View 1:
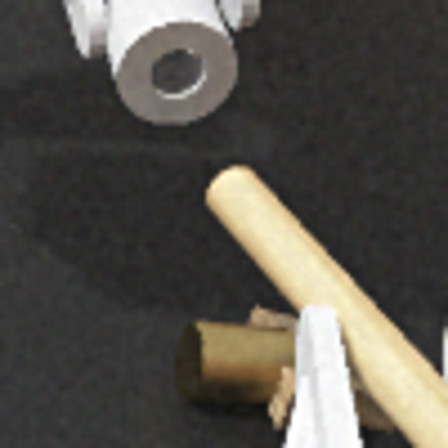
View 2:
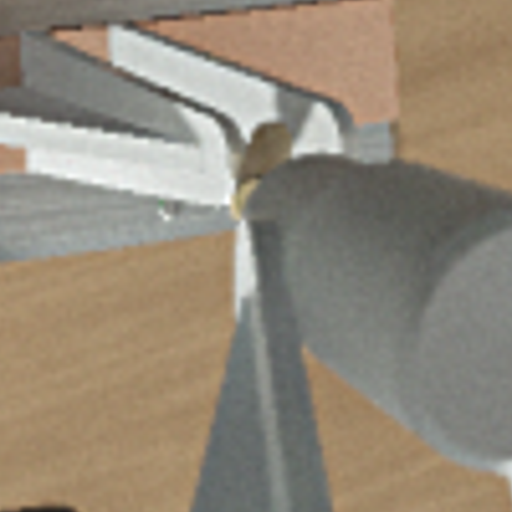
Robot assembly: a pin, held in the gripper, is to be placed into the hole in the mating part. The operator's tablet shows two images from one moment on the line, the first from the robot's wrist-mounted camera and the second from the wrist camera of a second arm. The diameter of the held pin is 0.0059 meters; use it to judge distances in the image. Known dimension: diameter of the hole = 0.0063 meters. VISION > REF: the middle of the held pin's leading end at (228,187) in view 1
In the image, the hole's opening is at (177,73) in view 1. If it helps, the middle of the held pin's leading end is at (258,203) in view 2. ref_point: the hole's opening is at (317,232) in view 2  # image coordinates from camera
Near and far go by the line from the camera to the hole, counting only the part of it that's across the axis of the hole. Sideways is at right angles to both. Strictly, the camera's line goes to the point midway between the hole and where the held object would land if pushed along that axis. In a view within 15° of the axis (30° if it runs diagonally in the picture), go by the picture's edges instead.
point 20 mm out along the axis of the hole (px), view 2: (258,201)
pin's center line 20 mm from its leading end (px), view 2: (265,171)
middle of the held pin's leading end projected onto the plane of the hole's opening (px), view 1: (186,66)
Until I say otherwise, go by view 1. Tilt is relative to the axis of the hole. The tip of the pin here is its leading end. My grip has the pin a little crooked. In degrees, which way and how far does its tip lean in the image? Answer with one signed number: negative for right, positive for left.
16°
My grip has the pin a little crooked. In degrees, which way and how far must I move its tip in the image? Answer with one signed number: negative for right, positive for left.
-16°
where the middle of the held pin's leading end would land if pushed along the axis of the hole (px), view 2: (328,241)
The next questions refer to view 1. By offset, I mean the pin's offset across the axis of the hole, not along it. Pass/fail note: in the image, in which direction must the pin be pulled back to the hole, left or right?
Left
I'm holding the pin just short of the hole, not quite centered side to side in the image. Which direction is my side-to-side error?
Rightward.
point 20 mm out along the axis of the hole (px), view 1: (211,173)
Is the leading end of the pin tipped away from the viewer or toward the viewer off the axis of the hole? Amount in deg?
7° toward
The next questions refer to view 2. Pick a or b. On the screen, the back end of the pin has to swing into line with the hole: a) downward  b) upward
a
